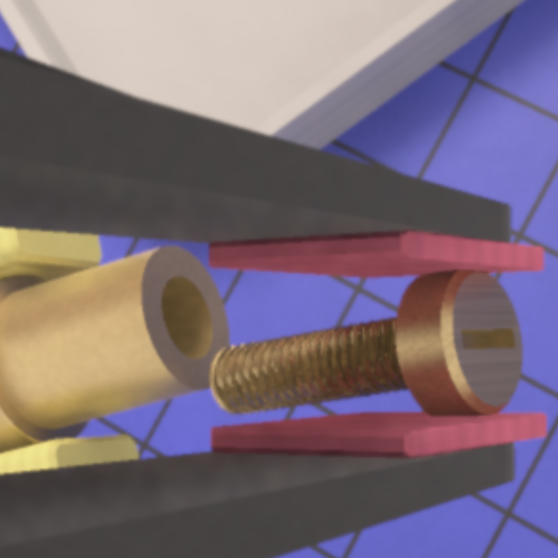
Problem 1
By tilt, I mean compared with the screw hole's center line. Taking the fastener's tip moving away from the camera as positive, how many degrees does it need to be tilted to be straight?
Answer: -10°

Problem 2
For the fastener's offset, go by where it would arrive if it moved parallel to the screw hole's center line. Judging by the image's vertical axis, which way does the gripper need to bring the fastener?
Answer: Up

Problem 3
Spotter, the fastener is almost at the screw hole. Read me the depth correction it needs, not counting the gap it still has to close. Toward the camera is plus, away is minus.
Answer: -1.2 mm

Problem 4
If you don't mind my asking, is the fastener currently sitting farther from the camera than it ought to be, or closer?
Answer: closer

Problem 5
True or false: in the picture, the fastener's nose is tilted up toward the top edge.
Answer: True

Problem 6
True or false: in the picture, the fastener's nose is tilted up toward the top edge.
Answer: True
